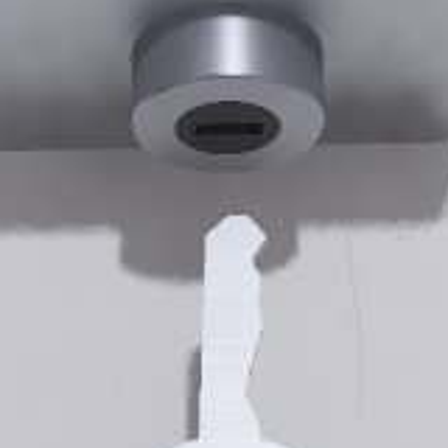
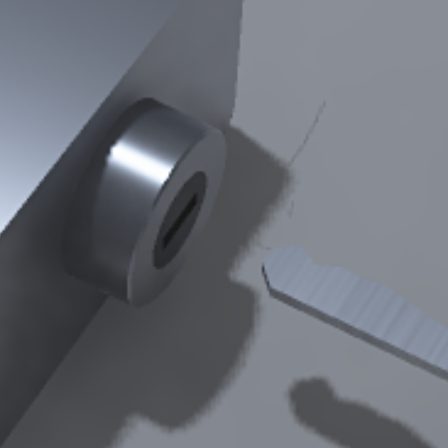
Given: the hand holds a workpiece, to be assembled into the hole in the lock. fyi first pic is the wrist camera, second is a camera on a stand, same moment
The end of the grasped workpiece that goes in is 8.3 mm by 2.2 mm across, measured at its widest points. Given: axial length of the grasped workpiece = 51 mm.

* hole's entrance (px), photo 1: (227, 128)
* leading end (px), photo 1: (237, 219)
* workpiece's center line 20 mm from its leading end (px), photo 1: (234, 358)
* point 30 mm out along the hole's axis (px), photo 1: (230, 339)
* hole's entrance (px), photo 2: (179, 220)
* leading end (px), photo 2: (266, 260)
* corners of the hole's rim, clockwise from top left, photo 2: (197, 189), (196, 202), (162, 250), (162, 238)
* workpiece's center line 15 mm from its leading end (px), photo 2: (368, 307)
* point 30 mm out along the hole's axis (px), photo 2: (383, 318)
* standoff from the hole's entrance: 12.5 mm
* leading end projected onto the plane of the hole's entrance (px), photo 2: (184, 220)
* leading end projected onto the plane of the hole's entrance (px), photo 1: (236, 134)
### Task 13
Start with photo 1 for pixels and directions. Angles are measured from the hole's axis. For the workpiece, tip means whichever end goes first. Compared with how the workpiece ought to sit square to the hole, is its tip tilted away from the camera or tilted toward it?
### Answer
Away from the camera
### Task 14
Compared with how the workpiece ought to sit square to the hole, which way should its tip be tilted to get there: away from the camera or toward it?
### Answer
Toward it
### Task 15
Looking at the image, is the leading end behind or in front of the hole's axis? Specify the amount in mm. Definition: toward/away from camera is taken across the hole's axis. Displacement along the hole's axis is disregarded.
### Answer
behind, 1.5 mm
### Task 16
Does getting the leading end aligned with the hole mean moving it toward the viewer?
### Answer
yes
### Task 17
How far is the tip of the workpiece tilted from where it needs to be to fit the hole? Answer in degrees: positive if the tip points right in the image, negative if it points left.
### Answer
+2°
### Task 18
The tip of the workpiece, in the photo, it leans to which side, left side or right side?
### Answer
right
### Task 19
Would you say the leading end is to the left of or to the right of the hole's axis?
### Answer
right
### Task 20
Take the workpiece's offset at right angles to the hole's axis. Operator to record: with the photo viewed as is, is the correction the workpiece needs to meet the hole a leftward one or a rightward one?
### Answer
Leftward
